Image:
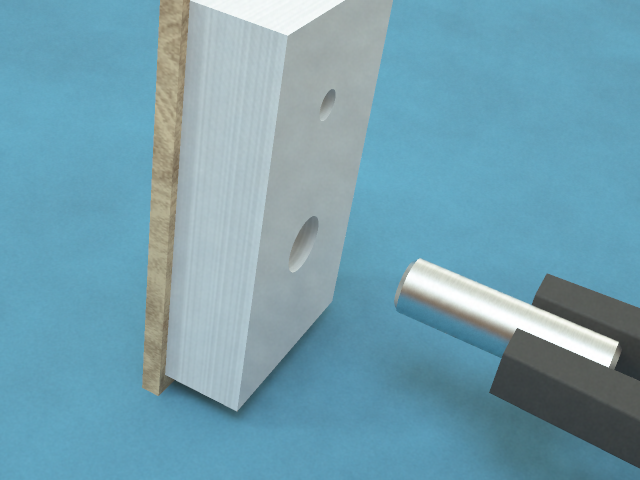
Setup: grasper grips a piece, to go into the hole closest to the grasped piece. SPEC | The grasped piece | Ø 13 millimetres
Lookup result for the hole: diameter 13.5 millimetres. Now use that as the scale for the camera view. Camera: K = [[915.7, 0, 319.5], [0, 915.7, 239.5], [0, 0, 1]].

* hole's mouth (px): x=303, y=244
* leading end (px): x=404, y=283
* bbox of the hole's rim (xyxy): [288, 216, 318, 272]
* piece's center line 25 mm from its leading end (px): x=510, y=328
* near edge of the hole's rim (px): x=294, y=240
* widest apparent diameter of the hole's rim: 61 px
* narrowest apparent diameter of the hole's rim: 19 px
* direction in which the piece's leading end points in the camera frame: [-0.88, -0.38, 0.30]
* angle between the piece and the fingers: 0°
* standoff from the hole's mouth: 22.5 mm
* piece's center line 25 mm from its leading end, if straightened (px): x=510, y=328
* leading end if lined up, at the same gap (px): x=395, y=284
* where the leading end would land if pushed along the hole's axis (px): x=315, y=244

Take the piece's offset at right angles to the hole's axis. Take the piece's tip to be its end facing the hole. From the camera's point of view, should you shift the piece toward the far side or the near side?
The near side

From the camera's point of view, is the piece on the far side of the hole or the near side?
The far side
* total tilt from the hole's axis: 0°
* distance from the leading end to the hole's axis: 8.4 mm
